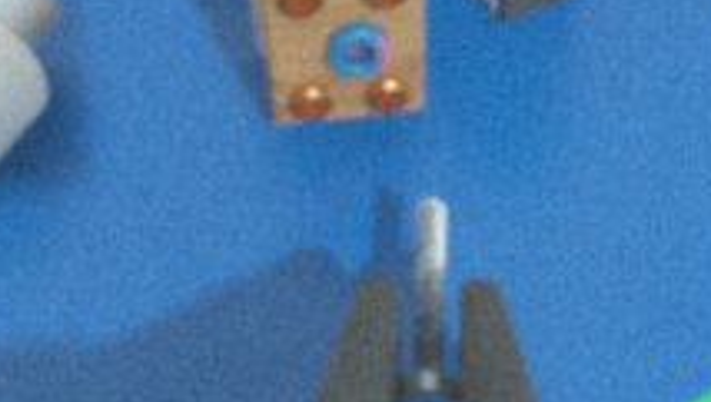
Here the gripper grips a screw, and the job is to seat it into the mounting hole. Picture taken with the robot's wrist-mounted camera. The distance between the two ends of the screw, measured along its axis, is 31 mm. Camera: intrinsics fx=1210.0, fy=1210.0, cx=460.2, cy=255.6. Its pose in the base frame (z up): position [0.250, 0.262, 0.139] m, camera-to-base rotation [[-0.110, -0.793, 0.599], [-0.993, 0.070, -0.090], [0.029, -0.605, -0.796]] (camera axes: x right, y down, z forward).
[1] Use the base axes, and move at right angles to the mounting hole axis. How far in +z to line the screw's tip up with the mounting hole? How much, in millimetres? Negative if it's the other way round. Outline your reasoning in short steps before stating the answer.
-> Move right ≈ -5.8 mm, along [0.06, -0.99, 0.11]
Move away from the camera ≈ -8.5 mm, along [0.01, -0.11, -0.99]
z: -5.8 × 0.11 + -8.5 × -0.99 = 7.8 mm
So: 7.8

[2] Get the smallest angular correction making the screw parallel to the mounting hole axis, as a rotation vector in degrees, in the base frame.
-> [0, 1, 10]

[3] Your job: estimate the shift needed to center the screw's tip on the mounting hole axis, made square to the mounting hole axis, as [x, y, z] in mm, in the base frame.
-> [-0.4, 6.7, 7.8]

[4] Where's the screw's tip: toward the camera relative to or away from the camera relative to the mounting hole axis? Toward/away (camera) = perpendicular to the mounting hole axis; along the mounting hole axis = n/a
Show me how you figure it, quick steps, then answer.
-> Tip at (431, 208), mounting hole at (359, 57)
Gap along the axis ≈ 22.1 mm
Pushed straight in, it lands at (407, 92)
Its miss has a component of 43.0 px away from the camera
Scale that way ≈ 5.05 px/mm
Offset = 43.0 / 5.05 = 8.5 mm
So: away

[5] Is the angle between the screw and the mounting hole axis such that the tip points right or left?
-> right

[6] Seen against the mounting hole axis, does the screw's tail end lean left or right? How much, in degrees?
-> left, 10°
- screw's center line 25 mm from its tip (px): (428, 368)
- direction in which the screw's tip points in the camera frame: [0.00, -0.81, 0.59]
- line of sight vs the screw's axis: 52°
